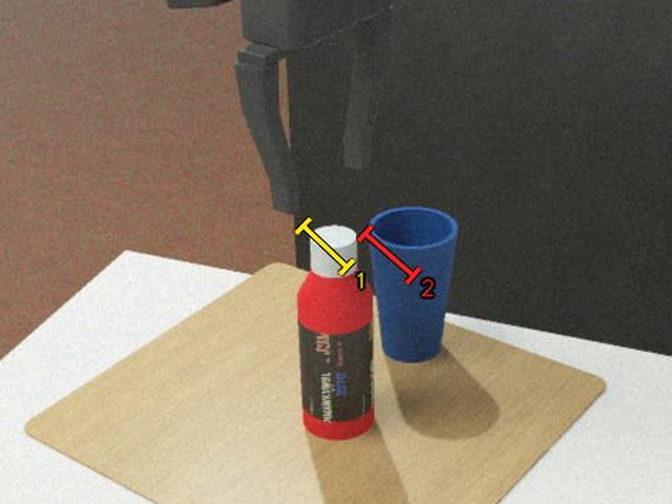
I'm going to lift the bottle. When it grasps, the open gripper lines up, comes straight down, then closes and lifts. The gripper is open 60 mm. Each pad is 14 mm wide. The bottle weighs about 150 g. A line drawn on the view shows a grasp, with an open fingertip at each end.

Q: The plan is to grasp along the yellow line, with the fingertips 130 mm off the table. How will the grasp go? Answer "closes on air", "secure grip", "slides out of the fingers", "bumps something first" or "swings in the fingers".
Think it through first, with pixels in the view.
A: Open fingertips: [303, 225] and [346, 267]
Way in: clear.
The fingers overlap it by 8 mm from their tips.
Width at the pads: 28 mm
Once gripped, the pads press on it head-on.
Weight: about 150 g
Center of mass: [336, 344], 3 mm horizontally from the middle of where it's gripped
The pads can hold that.
Answer: secure grip
